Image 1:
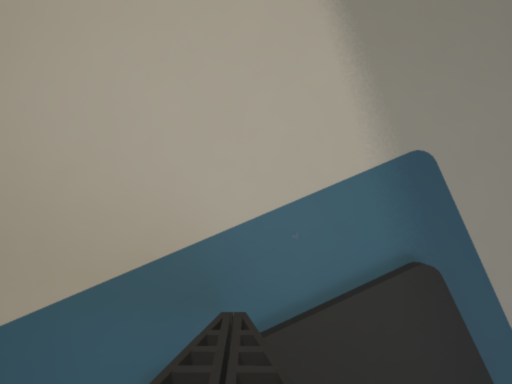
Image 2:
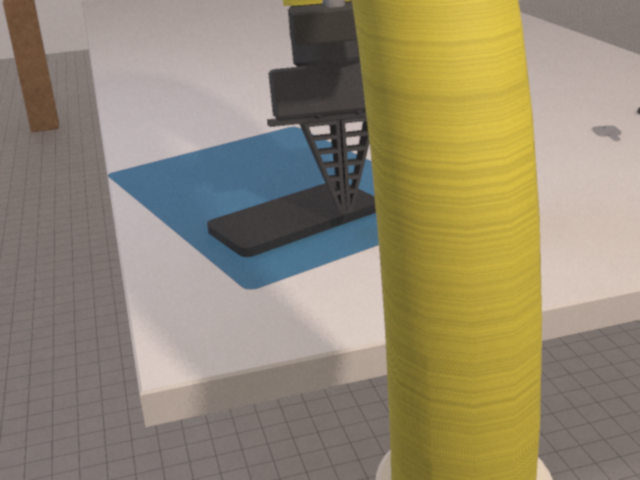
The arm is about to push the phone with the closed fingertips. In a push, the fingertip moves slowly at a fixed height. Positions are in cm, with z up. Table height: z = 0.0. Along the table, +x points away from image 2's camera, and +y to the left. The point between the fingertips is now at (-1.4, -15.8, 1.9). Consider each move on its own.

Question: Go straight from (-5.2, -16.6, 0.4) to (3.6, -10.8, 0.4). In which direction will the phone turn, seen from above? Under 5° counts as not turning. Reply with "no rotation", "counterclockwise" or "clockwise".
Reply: counterclockwise

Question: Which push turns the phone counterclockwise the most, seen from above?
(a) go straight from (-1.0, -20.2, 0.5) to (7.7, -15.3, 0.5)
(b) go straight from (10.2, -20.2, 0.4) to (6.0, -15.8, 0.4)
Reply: (a)

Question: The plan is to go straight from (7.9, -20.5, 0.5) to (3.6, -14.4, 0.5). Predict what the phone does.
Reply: It slides along with almost no turn.
